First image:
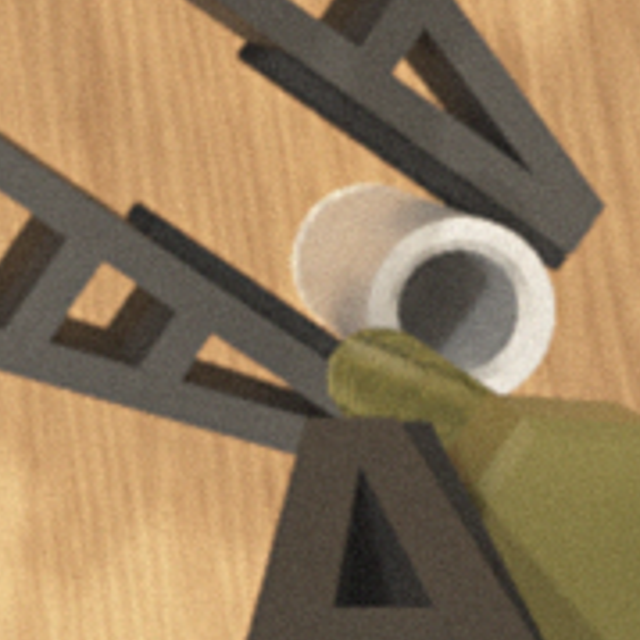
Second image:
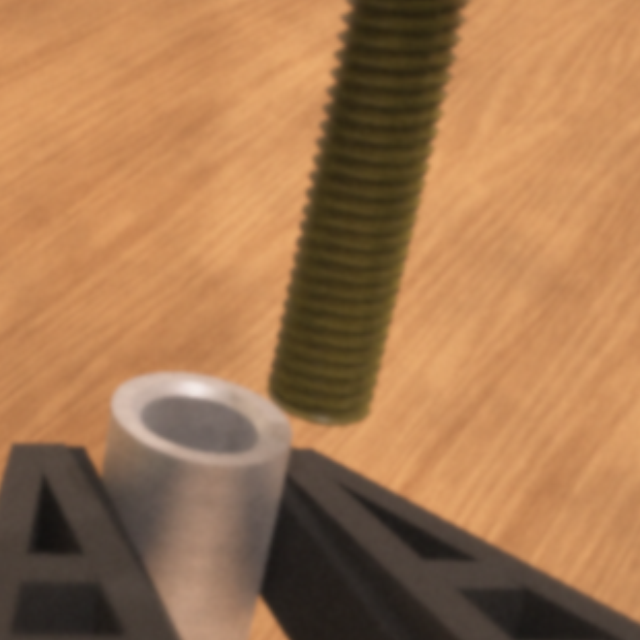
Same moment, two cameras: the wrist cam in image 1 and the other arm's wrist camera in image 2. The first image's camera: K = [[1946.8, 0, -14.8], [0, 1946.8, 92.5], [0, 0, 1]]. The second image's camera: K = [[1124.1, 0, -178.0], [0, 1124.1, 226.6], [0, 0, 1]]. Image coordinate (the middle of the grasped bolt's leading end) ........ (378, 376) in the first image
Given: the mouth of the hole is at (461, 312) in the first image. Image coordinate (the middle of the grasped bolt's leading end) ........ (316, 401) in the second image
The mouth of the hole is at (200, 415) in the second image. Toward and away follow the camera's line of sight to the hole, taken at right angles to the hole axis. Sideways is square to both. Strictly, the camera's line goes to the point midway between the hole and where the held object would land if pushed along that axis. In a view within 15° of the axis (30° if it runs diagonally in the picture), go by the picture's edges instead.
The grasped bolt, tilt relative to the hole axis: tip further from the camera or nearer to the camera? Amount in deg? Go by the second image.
0°
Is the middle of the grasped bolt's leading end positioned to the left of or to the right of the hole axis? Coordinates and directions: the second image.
right
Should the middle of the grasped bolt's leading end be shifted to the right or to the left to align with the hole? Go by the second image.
left
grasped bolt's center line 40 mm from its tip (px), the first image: (543, 509)
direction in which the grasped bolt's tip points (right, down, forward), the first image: [-0.03, -0.04, 1.00]
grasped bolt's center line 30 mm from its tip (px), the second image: (399, 31)
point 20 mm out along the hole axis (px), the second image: (240, 193)
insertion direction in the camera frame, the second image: [-0.03, 0.92, 0.38]
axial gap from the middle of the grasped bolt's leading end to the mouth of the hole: 3.7 mm
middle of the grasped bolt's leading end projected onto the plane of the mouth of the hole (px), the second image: (307, 440)
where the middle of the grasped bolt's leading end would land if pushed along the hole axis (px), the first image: (367, 367)
